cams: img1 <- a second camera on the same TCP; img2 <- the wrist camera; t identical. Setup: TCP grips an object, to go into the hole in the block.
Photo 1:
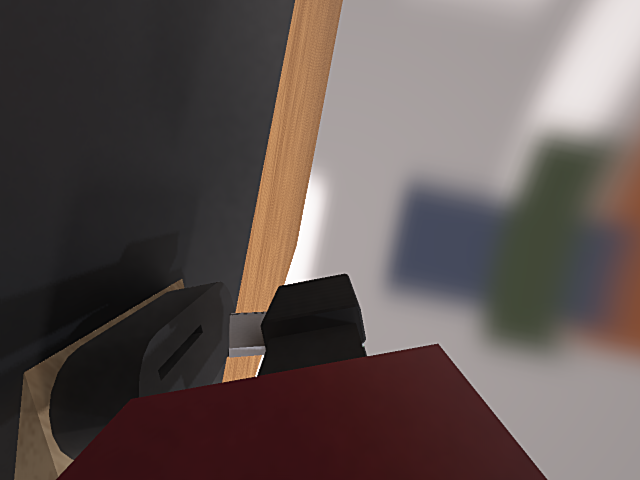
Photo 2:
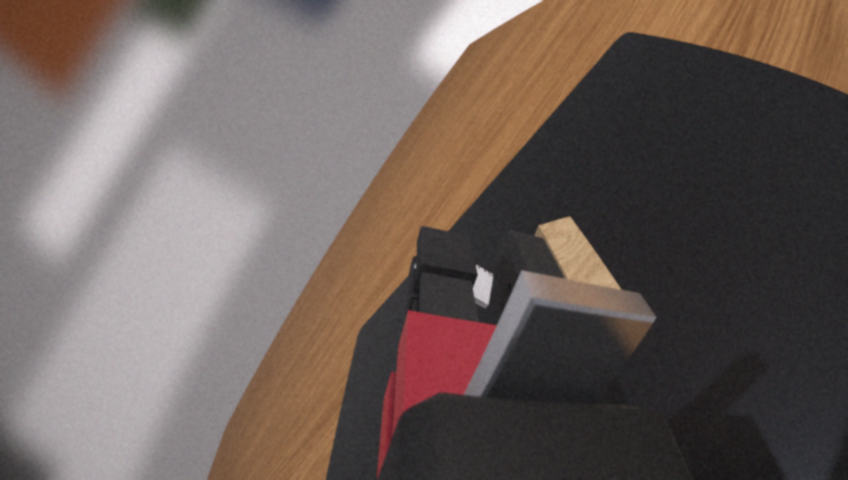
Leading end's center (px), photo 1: x=229, y=332
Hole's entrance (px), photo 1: x=183, y=348
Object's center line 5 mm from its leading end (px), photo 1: x=249, y=331
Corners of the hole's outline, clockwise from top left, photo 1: x=200, y=324, x=202, y=332, x=160, y=381, x=157, y=370
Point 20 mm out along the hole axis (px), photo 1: x=265, y=333
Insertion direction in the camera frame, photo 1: [-0.98, 0.19, 0.02]
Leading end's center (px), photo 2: x=489, y=290
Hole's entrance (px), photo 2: x=513, y=301
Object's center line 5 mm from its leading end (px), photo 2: x=479, y=284
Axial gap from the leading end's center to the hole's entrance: 9.7 mm
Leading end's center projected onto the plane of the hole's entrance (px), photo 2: x=511, y=294
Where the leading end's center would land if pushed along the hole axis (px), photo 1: x=191, y=339

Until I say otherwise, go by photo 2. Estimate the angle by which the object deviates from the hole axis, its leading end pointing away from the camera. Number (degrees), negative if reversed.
-5

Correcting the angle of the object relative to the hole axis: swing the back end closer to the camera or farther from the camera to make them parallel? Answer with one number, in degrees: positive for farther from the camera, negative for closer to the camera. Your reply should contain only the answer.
-5

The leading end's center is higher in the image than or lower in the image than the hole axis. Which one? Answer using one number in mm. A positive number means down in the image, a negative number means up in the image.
-2.8

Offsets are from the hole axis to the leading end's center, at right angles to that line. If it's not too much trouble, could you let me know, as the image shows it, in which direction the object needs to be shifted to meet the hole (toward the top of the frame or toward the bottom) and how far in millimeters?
Toward the bottom of the frame, 2.8 mm

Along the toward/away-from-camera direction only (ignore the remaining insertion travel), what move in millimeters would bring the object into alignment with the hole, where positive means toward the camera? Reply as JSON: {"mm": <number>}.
{"mm": 4.1}

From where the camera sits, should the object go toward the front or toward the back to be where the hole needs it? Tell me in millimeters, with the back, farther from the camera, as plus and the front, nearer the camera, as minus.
-4.1 mm
